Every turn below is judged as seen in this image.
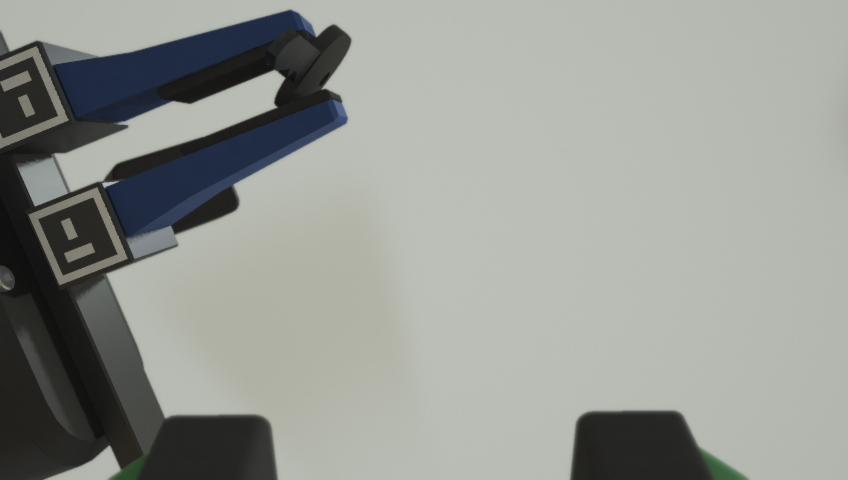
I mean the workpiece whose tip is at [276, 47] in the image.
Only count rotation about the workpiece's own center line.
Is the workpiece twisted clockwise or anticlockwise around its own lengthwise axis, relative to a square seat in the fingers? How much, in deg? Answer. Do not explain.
Anticlockwise, 30.9°
